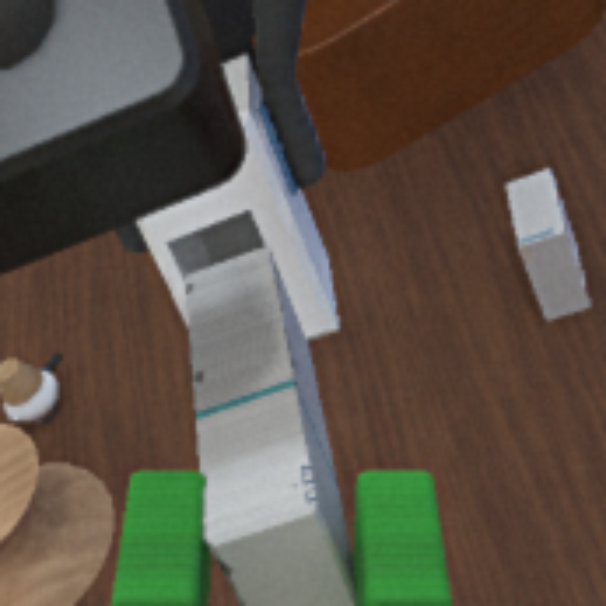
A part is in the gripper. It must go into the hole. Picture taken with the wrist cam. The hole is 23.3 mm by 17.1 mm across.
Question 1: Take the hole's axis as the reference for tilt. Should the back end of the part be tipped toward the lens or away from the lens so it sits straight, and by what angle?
Toward the lens, 5°

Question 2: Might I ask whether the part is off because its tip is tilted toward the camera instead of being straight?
Yes

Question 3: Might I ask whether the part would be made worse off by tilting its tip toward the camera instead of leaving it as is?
Yes

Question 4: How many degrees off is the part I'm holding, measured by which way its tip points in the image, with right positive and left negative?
-4°

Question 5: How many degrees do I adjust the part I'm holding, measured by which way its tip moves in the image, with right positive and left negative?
4°

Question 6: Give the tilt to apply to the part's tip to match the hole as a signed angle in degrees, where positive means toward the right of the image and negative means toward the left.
+4°

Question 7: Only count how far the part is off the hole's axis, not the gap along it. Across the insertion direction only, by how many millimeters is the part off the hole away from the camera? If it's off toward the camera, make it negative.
-1.4 mm

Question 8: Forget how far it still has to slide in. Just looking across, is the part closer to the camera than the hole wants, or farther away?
closer

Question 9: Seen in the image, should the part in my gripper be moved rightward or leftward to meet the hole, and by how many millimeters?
Leftward, 2.9 mm

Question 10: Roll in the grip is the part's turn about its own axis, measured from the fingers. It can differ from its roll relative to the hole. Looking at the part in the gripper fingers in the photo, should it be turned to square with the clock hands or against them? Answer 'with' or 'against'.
with

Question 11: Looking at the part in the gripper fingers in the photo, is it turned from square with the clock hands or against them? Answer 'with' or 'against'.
against
